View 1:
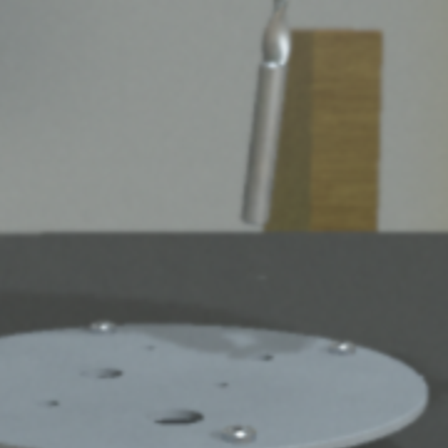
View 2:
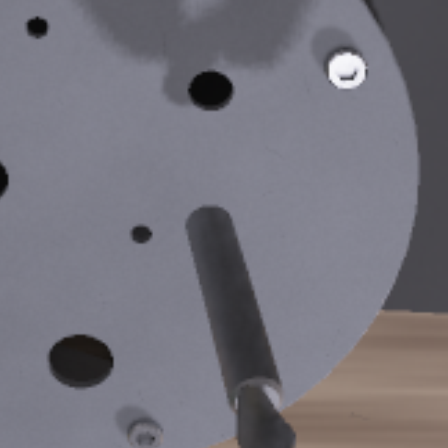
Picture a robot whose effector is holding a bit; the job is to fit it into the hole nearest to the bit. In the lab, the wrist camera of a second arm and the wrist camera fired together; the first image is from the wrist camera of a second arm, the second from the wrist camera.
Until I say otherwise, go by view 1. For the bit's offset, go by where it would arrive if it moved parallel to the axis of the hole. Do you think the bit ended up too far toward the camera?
Yes

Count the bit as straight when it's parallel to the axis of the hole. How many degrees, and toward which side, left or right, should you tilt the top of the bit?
6 degrees, left

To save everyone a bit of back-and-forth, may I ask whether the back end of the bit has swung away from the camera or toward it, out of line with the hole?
Toward

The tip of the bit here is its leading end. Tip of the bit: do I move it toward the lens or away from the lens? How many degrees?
Toward the lens, 5°

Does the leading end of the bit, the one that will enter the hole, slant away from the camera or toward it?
away

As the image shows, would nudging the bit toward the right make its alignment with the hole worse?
No

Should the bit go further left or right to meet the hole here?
right
